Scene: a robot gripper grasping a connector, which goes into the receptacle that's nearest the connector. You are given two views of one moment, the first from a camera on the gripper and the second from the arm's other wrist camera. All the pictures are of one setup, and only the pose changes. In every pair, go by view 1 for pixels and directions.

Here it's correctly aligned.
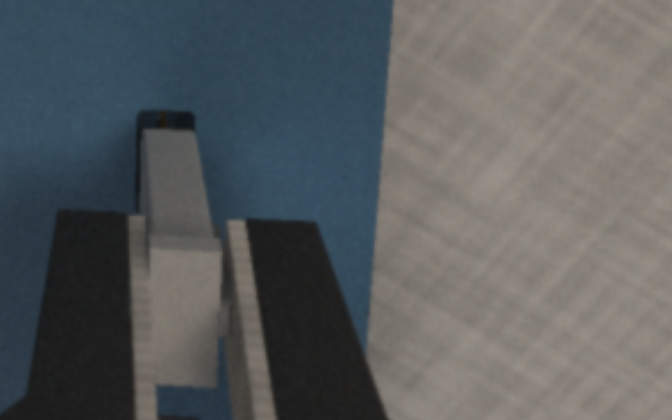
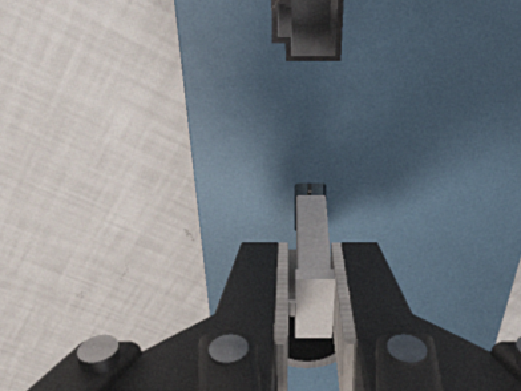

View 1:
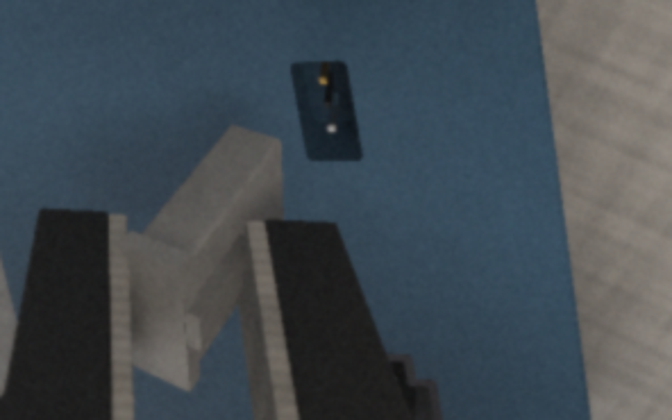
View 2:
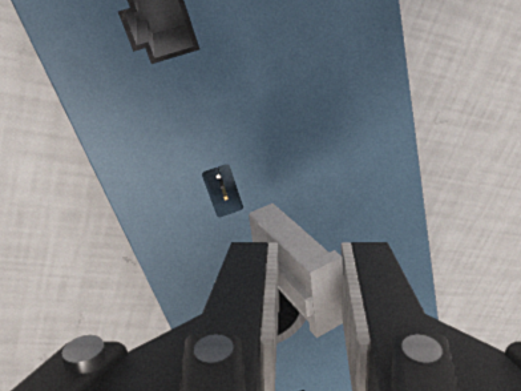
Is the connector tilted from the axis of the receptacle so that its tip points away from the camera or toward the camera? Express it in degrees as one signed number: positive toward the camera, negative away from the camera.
+6
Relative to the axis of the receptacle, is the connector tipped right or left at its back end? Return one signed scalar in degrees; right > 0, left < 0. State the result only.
-17
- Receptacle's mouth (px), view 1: (326, 112)
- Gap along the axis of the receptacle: 15.5 mm

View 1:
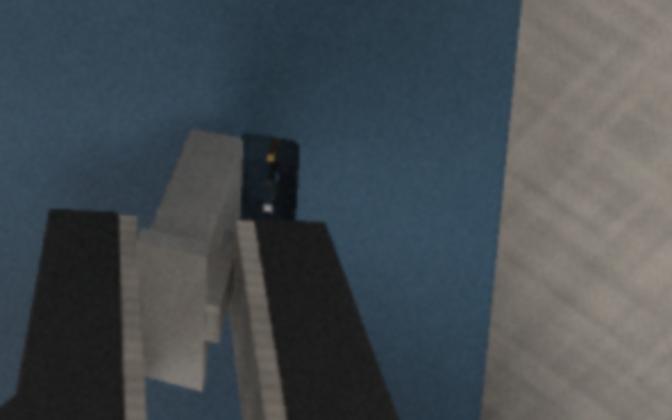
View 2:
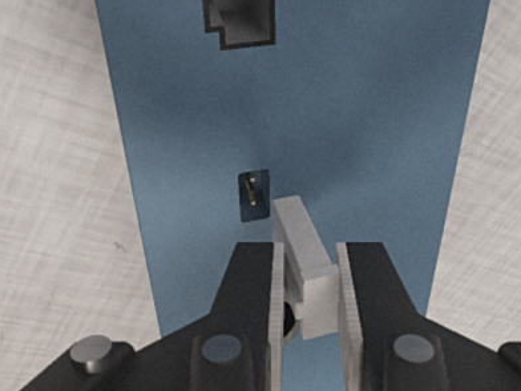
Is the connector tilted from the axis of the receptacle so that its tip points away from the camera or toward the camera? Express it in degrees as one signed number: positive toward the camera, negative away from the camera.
+2
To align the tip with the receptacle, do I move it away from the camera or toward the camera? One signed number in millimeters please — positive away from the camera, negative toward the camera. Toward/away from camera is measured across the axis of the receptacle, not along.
+1.8
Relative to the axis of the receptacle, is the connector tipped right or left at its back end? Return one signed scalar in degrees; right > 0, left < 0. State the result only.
0
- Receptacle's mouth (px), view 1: (267, 190)
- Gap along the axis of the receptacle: 5.5 mm

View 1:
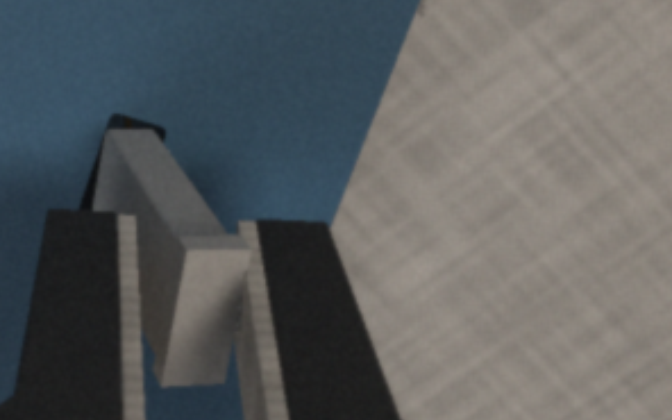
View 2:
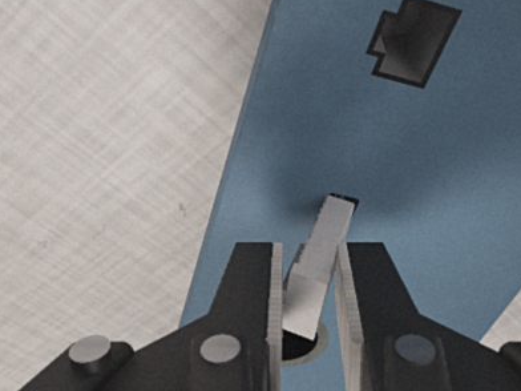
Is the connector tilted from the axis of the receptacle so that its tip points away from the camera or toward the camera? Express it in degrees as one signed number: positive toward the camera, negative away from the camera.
+5
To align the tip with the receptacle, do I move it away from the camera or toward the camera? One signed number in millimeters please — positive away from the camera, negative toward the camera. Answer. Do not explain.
-0.3
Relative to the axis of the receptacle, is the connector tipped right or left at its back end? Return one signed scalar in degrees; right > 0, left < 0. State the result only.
+17
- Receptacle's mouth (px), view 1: (121, 172)
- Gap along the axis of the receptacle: 1.0 mm

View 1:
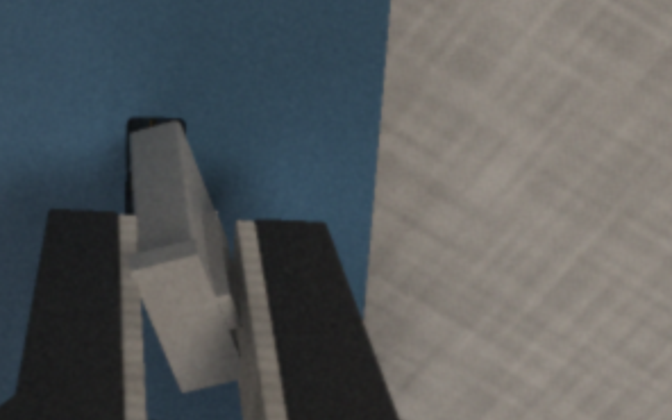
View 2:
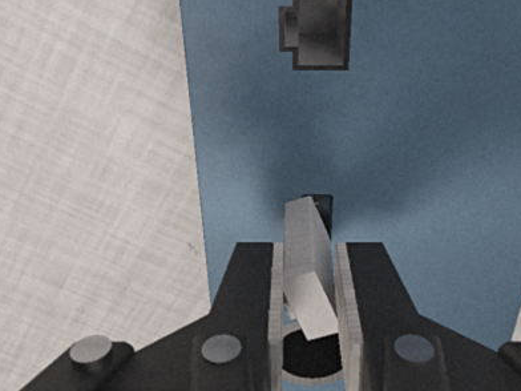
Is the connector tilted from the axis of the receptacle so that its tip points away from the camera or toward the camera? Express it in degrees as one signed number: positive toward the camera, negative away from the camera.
+2
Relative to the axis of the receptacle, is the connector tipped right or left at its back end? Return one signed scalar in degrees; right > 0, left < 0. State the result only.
0
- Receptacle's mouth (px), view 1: (155, 171)
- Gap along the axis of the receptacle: 0.4 mm

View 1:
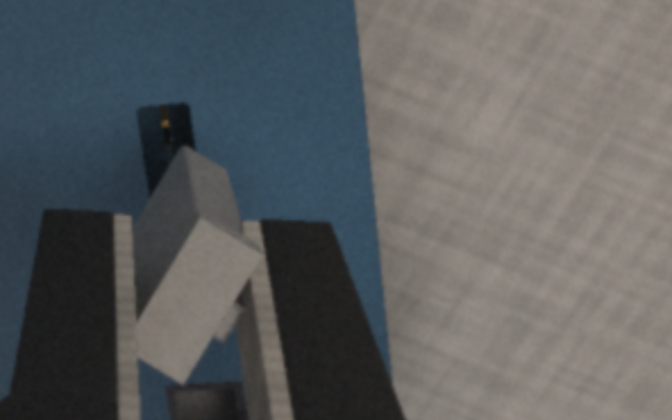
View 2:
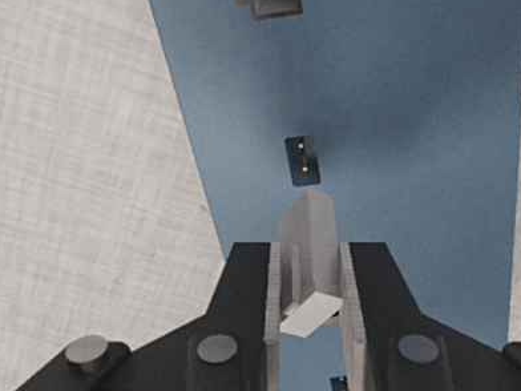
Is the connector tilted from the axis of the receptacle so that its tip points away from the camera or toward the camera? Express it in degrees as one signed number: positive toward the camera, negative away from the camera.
-13
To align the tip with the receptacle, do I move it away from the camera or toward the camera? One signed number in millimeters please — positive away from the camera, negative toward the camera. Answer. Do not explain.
+2.0
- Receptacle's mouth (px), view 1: (169, 153)
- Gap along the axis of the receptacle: 13.1 mm
